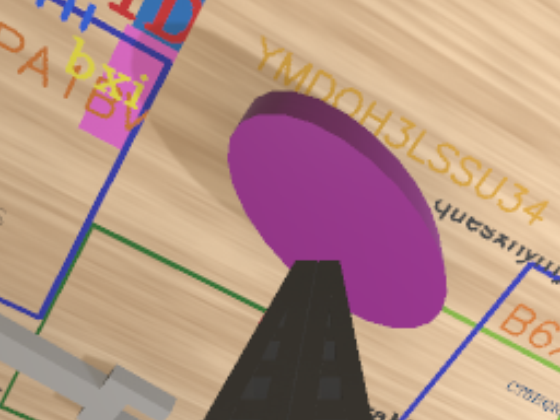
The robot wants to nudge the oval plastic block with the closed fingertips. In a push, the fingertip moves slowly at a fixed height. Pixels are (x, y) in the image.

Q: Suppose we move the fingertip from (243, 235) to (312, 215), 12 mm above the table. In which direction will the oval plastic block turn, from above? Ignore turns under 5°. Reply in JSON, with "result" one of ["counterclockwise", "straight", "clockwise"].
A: {"result": "straight"}
